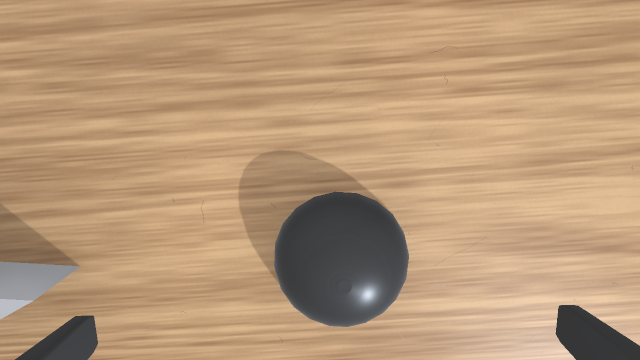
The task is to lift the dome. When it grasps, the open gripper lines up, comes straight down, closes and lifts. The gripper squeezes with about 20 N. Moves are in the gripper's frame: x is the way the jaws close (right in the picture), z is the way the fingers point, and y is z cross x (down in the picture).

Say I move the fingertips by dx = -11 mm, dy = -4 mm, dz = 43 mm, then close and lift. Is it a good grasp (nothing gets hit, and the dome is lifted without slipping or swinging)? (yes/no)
no
